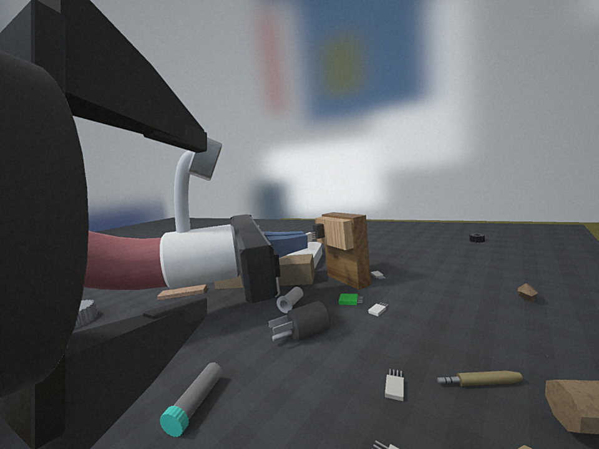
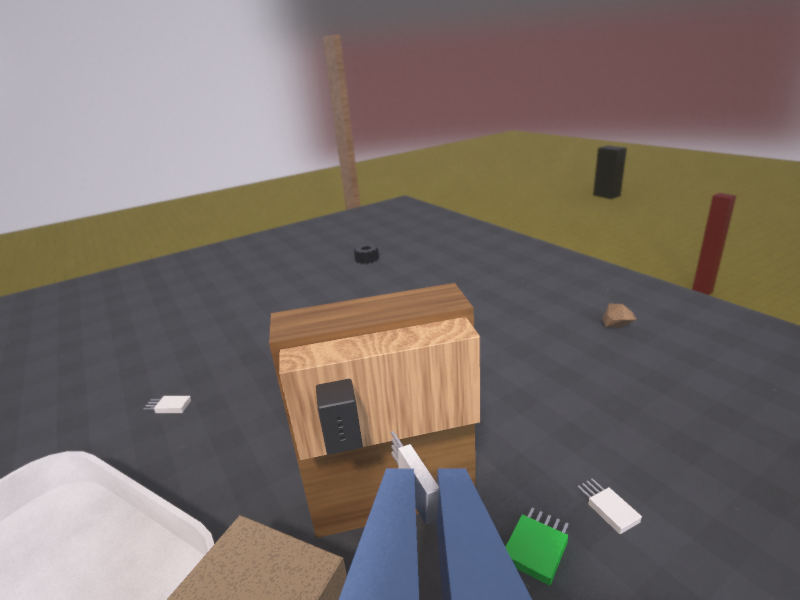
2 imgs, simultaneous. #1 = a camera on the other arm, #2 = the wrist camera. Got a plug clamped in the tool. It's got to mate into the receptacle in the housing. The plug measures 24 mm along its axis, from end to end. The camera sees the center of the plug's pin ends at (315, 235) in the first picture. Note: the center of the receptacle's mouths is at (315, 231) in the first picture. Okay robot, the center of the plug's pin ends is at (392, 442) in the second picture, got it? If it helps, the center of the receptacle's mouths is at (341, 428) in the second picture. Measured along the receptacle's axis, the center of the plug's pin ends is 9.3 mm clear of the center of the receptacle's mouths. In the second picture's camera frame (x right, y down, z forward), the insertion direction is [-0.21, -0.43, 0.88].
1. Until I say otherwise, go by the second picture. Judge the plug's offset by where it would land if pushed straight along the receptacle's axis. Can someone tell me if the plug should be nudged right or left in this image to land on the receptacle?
It should be nudged left.
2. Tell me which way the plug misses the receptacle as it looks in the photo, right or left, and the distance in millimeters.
Right, 13.8 millimeters
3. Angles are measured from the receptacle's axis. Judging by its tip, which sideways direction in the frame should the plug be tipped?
Right
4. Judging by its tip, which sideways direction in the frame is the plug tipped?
Left
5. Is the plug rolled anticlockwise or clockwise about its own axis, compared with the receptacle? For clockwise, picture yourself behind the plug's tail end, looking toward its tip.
clockwise
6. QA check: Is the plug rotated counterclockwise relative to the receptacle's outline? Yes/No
No
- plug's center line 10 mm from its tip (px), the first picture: (309, 237)
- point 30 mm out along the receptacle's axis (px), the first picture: (296, 236)
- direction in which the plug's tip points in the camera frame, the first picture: [0.73, -0.23, 0.64]
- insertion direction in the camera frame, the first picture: [0.87, -0.18, 0.47]
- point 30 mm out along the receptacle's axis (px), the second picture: (353, 510)
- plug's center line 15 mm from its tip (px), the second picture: (415, 479)
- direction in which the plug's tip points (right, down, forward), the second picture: [-0.42, -0.41, 0.81]
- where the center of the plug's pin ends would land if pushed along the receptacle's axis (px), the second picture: (386, 421)
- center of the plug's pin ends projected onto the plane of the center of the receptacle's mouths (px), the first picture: (321, 233)
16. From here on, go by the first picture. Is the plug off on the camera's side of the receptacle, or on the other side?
the camera's side
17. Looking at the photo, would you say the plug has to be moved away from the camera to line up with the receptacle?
Yes
